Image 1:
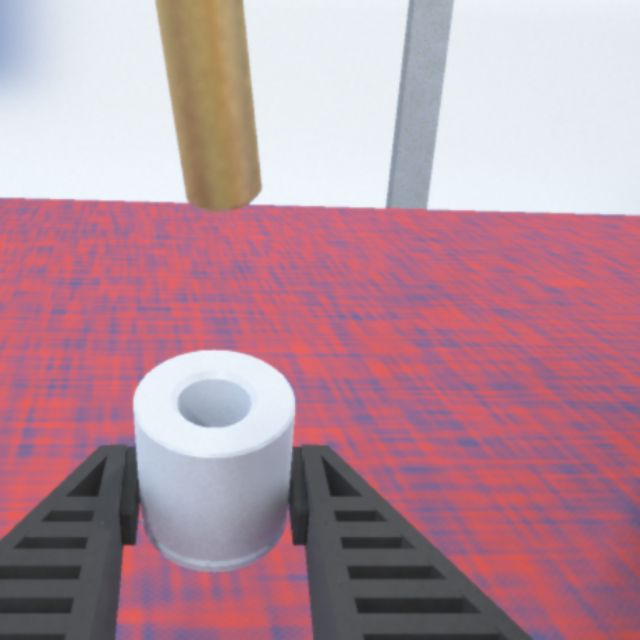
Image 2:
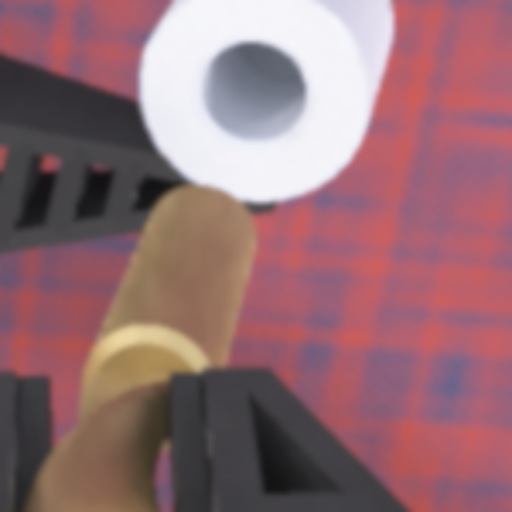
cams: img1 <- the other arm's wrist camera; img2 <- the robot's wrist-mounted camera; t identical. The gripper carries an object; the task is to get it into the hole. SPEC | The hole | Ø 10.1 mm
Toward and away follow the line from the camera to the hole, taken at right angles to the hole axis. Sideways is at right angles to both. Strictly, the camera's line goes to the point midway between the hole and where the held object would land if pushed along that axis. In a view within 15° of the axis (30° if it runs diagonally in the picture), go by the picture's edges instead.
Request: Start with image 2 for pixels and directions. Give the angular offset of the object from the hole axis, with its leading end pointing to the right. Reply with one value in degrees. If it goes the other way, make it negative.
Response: -1

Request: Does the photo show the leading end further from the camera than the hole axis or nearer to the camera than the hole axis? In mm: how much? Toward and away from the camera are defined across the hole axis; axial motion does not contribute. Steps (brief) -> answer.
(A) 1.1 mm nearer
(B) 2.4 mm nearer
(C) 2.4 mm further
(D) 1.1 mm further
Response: Image 2: leading end at [202, 233], hole at [252, 94]
Image 1: leading end at [224, 198], hole at [214, 398]
Let g be the gap along the axis, d the offset away from image 2's camera, and s the offset to the right in image 2
s ≈ 1.0 mm
In image 2 it looks 11.8 mm out along the axis: 0.37 g + 0.93 d - 0.01 s = 11.8
In image 1 it looks 22.8 mm out along the axis: 0.76 g - 0.09 d + 0.65 s = 22.8
Solving: g = 29.3 mm, d = 1.1 mm
=> D

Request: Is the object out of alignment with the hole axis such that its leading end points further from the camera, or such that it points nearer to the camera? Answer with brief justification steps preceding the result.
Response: If it were straight, the object would be seen about 26° from end-on
It's seen about 18° from end-on
Its rear end leans 26 - 18 = 8° nearer to the camera, so its leading end points further from the camera
=> further

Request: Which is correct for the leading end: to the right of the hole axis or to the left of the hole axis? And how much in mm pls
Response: right, 1.0 mm
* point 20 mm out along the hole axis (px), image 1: [214, 272]
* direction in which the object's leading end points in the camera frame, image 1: [0.13, 0.82, 0.56]
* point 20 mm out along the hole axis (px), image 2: [216, 174]
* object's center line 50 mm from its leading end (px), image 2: [113, 491]
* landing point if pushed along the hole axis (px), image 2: [257, 109]
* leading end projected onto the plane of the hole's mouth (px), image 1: [223, 393]
